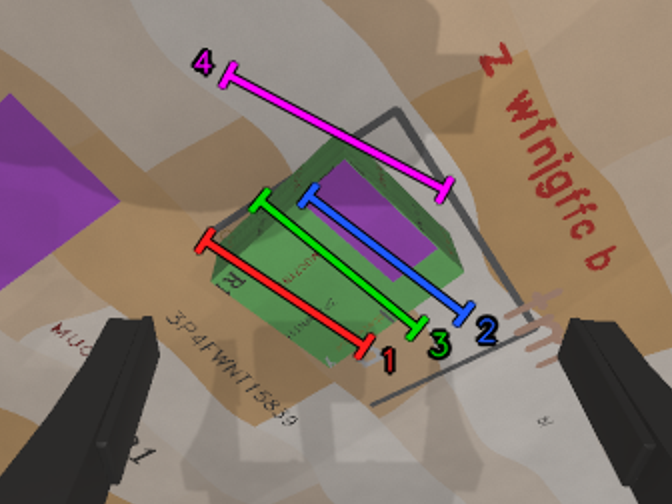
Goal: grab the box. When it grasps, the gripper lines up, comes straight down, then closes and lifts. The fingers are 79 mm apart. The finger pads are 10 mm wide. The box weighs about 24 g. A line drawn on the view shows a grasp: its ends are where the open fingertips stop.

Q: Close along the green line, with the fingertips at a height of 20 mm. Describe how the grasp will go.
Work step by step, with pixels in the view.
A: Open fingertips: (259, 200) and (417, 328)
Way in: clear.
The fingers overlap it by 5 mm from their tips.
Width at the pads: 59 mm
Once gripped, the pads press on it head-on.
Weight: about 24 g
Center of mass: (335, 256), 2 mm horizontally from the middle of where it's gripped
The pads can hold that.
Answer: It's held firmly, and lifts cleanly.
